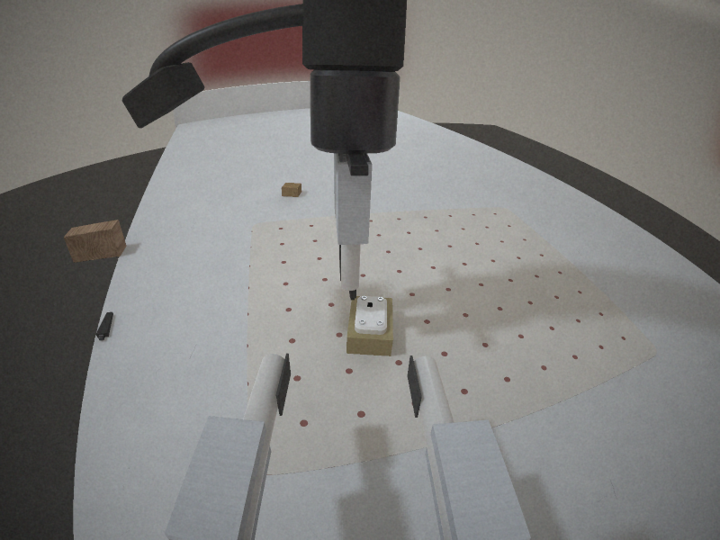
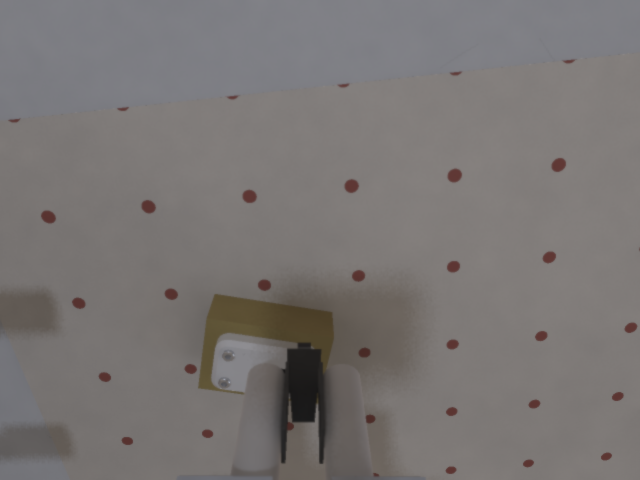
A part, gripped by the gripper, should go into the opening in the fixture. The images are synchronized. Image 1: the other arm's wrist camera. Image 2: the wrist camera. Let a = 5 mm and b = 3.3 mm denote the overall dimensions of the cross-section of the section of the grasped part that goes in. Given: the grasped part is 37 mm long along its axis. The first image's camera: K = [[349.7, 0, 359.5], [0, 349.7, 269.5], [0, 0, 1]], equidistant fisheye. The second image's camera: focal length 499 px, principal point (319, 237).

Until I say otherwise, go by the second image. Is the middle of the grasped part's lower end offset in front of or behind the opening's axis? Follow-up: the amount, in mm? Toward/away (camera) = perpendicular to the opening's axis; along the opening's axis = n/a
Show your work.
The second image: leading end at (304, 345), opening at (282, 372)
The first image: leading end at (352, 298), opening at (369, 304)
Let g be the gap along the axis, d the offset away from the second image's camera, and s the offset to the right in the second image
s ≈ 7.9 mm
In the second image it looks -10.2 mm out along the axis: 0.64 g + 0.77 d - 0.02 s = -10.2
In the first image it looks -14.6 mm across the axis (right is positive): 0.99 d - 0.14 s = -14.6
Solving: g = 0.7 mm, d = -13.6 mm
=> In front, 13.6 mm
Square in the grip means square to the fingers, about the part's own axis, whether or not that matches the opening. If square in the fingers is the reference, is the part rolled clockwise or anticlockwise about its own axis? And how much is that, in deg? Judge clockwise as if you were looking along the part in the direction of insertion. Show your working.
Across its leading end, its midline runs from (297, 345) to (310, 345)
Square in the fingers, that would run from (297, 345) to (310, 345)
So it's rolled about 0°
=> 0°
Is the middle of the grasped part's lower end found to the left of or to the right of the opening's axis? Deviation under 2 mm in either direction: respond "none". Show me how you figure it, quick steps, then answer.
Leading end at (304, 345), opening at (282, 372)
Gap along the axis ≈ 0.7 mm
Pushed straight in, it lands at (304, 344)
Its miss has a component of 20.7 px to the right
Scale that way ≈ 2.62 px/mm
Offset = 20.7 / 2.62 = 7.9 mm
=> Right
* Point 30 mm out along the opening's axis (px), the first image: (372, 274)
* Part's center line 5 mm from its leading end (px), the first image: (352, 293)
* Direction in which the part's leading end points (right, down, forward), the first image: [-0.04, 0.82, 0.57]
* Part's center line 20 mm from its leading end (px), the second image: (303, 382)
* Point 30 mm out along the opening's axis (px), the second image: (277, 432)
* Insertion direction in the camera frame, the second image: [-0.02, -0.41, 0.91]
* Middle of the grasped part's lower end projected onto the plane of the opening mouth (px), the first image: (352, 298)
